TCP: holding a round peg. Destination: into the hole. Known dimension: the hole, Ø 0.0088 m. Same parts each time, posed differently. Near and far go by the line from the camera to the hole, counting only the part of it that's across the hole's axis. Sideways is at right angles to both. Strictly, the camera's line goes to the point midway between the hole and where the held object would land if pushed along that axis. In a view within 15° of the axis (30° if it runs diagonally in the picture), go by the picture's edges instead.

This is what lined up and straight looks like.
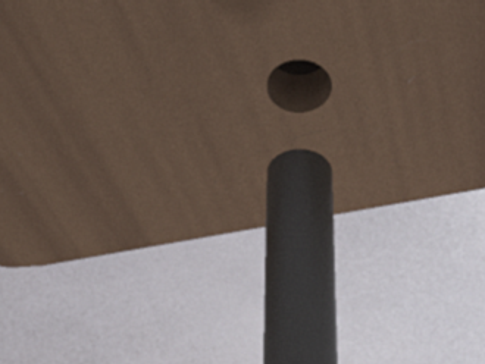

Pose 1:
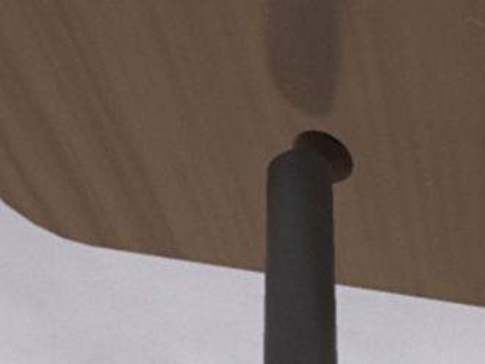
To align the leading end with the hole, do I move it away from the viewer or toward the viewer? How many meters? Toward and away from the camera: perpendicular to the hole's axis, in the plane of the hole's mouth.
Away, 0.004 m

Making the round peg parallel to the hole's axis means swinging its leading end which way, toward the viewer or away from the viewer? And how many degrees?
Toward, 8°

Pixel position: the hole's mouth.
[322, 157]

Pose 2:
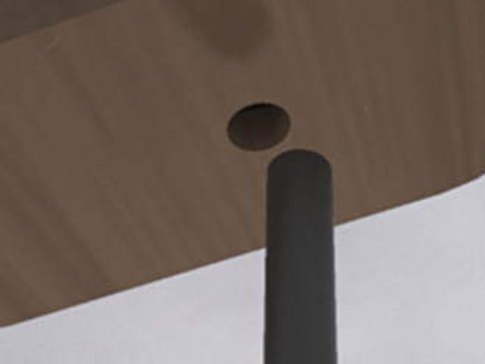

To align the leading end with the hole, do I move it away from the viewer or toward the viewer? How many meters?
Away, 0.004 m

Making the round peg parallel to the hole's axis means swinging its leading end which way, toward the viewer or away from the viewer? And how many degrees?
Toward, 4°

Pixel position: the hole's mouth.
[258, 127]

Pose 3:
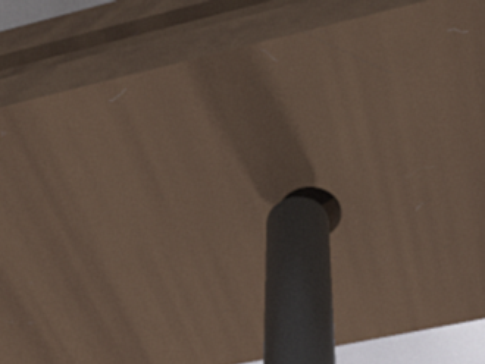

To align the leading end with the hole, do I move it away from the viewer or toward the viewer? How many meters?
Away, 0.002 m

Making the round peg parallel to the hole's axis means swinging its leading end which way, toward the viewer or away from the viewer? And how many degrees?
0°

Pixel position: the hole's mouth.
[309, 214]

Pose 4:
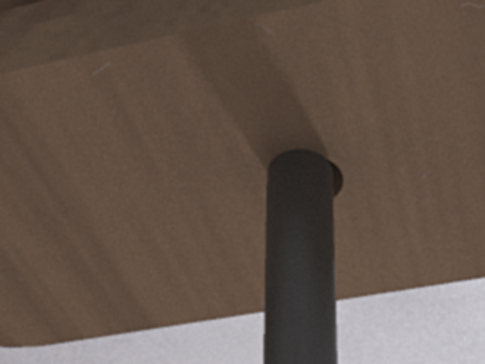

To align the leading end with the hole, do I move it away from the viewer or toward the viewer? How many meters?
Away, 0.003 m

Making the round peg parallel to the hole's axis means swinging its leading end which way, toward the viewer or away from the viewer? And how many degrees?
0°

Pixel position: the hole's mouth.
[309, 181]

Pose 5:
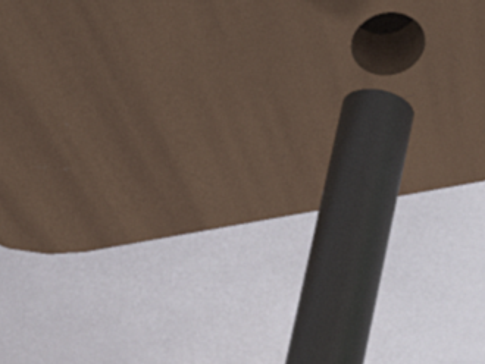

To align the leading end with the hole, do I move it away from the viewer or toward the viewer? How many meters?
0.000 m

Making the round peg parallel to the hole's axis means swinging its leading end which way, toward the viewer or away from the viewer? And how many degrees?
Away, 16°

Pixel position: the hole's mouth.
[388, 44]

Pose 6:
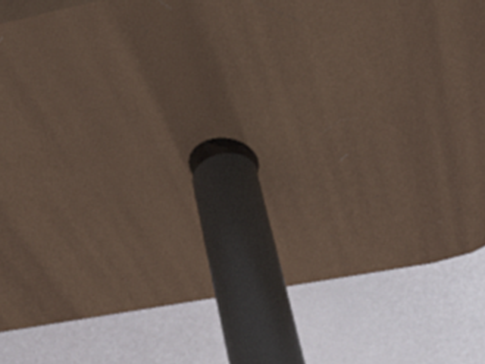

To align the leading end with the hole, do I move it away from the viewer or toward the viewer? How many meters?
Toward, 0.001 m

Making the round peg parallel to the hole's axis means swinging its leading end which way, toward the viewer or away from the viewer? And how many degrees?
Toward, 1°

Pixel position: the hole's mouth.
[223, 164]

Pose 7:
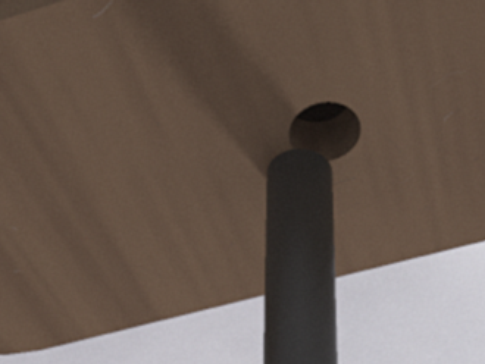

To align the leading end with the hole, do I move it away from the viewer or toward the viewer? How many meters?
Toward, 0.005 m

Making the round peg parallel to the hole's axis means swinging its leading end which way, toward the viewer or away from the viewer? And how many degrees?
Away, 4°

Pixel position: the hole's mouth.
[324, 132]
